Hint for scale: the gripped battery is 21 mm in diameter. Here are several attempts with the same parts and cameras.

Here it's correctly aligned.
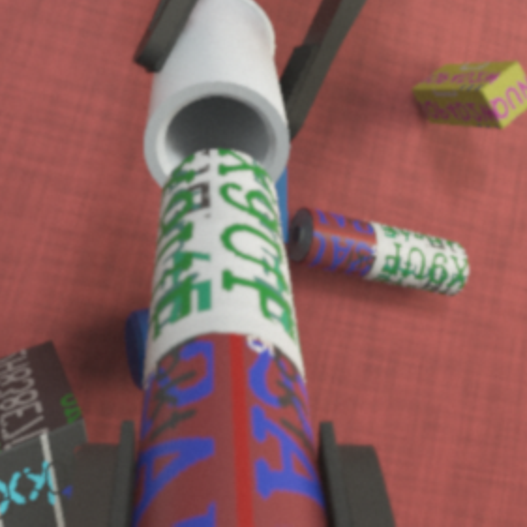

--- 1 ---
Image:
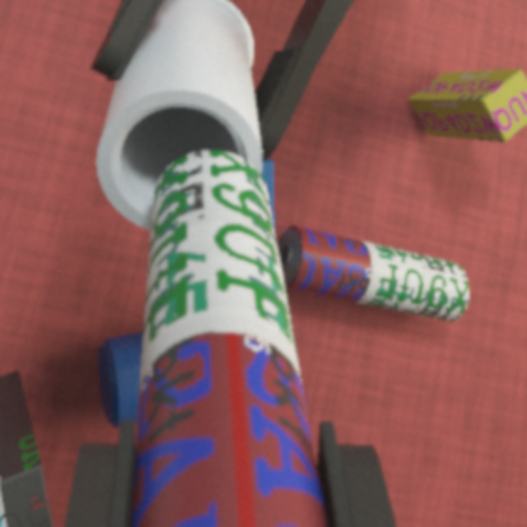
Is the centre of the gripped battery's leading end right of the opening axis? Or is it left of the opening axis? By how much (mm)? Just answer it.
right, 5.8 mm
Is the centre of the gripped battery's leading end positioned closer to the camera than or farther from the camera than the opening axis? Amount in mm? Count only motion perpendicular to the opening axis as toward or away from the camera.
farther, 6.9 mm
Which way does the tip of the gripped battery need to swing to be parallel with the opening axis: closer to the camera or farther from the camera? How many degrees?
0 degrees
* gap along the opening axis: 0.4 mm

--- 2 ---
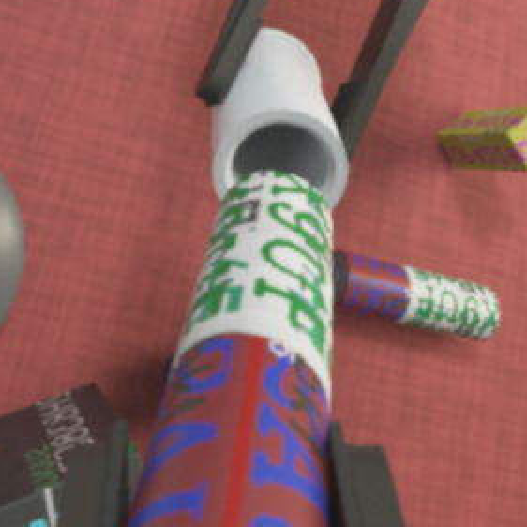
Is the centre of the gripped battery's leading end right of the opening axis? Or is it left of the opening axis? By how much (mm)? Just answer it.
left, 3.0 mm
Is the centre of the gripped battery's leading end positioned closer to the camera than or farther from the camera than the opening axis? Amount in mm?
closer, 5.8 mm
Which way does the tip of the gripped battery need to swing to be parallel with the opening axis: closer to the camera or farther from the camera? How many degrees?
closer, 2 degrees
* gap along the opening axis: 28.0 mm

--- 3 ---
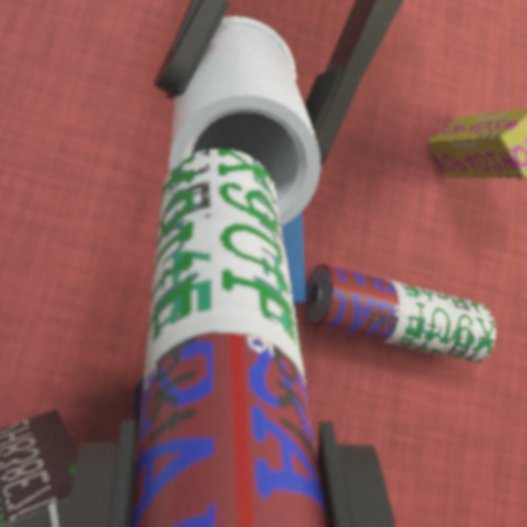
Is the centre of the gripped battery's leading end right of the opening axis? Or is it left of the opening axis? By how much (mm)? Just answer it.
left, 5.6 mm
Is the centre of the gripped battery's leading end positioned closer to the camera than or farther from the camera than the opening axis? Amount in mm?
0.0 mm
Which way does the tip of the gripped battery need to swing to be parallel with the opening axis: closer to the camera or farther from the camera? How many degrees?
farther, 6 degrees
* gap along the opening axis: 11.5 mm

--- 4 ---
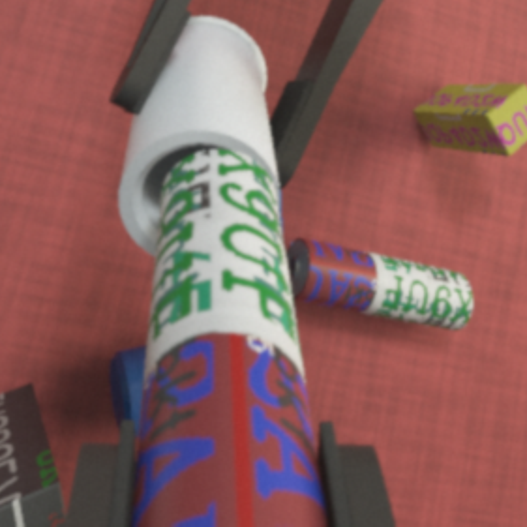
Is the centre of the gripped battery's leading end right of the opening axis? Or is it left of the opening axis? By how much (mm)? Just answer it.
right, 3.5 mm
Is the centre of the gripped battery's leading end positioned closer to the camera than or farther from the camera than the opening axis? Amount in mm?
closer, 1.7 mm
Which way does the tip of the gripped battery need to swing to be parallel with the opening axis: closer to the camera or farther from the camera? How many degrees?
0 degrees
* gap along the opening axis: 1.7 mm

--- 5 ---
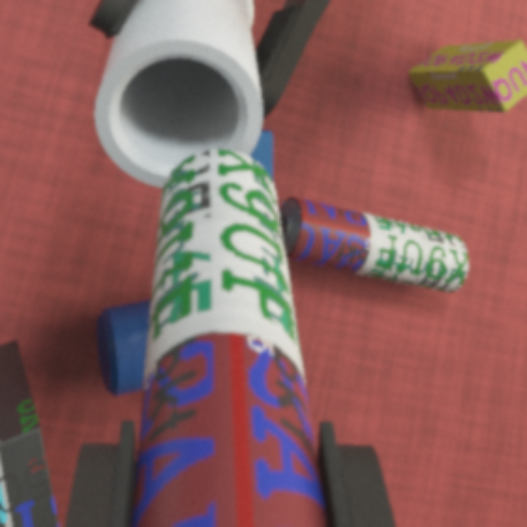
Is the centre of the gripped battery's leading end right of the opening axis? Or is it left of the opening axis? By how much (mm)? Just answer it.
right, 7.3 mm
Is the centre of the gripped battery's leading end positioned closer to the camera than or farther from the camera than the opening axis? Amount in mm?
farther, 15.9 mm
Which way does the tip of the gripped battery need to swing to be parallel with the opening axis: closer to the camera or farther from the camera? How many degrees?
0 degrees
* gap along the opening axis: 1.4 mm

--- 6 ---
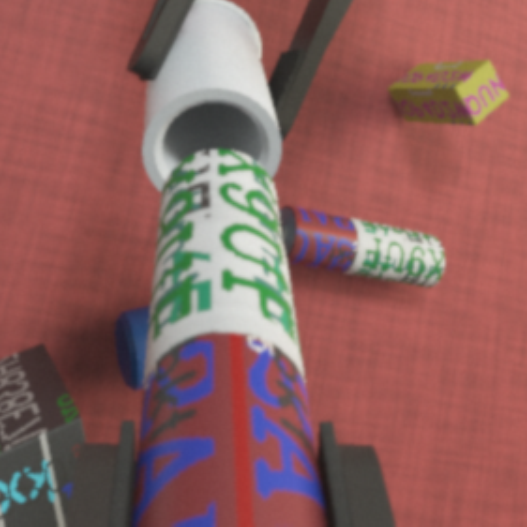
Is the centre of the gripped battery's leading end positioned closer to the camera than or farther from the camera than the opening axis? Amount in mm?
closer, 4.6 mm
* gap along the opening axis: 23.4 mm
